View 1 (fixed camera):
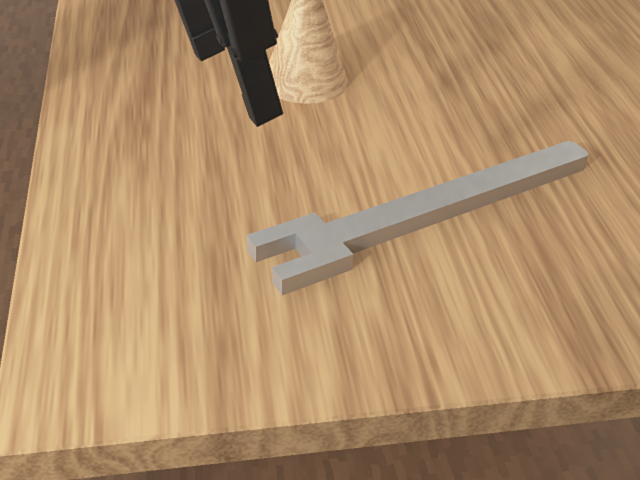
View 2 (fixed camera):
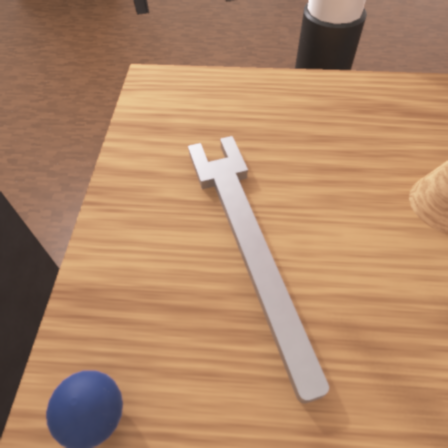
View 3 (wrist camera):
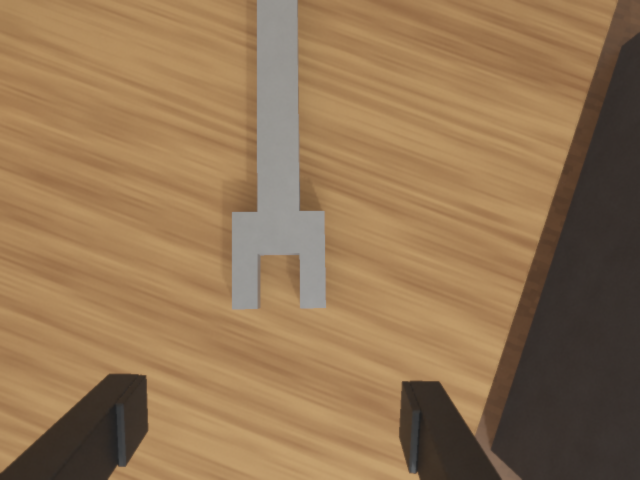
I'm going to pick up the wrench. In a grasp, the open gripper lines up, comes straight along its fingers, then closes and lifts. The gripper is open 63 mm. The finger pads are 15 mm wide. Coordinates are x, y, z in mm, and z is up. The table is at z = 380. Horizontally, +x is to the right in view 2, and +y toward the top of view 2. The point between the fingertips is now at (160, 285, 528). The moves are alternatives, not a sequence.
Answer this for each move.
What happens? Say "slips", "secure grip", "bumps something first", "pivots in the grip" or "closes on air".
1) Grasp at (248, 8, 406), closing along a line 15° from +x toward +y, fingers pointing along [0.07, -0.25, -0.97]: closes on air
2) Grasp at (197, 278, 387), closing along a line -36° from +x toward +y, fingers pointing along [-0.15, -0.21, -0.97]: slips
